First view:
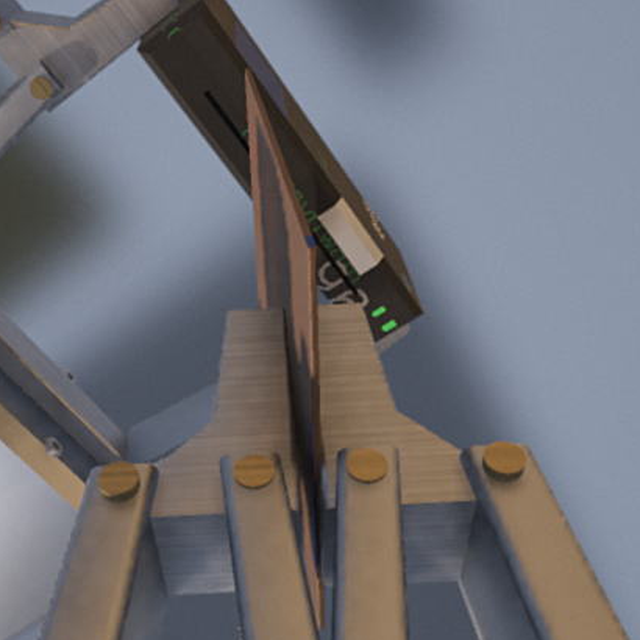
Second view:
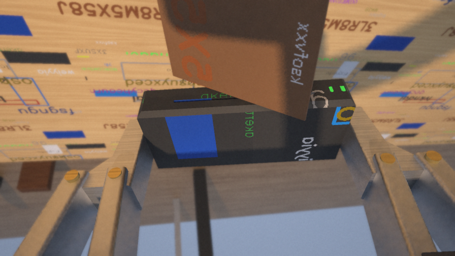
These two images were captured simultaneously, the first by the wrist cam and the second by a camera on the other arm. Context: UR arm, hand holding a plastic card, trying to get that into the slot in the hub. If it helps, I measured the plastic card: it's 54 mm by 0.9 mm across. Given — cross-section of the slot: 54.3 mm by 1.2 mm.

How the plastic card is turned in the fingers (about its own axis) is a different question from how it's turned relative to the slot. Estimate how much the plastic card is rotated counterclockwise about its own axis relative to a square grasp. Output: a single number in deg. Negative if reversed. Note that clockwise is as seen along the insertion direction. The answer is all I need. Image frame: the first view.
0
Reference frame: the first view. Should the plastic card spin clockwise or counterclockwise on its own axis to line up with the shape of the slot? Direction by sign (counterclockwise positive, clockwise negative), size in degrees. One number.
+33
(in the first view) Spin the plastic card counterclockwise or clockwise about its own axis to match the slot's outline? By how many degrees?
counterclockwise, 33 deg
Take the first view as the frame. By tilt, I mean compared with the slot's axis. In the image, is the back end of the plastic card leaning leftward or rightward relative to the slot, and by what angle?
Rightward, 4°
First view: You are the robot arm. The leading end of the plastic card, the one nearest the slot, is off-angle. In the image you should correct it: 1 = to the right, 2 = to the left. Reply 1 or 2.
1
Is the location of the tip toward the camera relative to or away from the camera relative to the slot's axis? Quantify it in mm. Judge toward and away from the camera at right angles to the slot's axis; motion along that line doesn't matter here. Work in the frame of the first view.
toward, 1.2 mm
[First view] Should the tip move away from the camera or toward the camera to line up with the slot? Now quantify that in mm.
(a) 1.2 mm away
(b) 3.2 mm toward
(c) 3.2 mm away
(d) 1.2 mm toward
a
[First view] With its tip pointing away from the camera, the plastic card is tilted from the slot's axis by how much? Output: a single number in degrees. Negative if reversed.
+1
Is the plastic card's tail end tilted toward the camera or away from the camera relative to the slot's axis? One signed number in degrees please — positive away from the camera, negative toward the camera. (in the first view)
-1
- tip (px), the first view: [255, 207]
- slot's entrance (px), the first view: [286, 199]
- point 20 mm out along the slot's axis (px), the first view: [291, 239]
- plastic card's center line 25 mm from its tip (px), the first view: [267, 257]
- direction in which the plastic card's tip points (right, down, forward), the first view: [-0.07, -0.50, 0.86]
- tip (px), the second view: [232, 95]
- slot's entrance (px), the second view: [243, 97]
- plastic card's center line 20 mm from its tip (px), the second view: [230, 44]
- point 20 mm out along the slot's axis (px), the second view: [242, 52]
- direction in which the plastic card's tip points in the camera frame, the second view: [0.04, 0.71, 0.70]
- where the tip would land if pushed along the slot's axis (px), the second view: [233, 107]
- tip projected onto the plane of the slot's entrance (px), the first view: [254, 197]
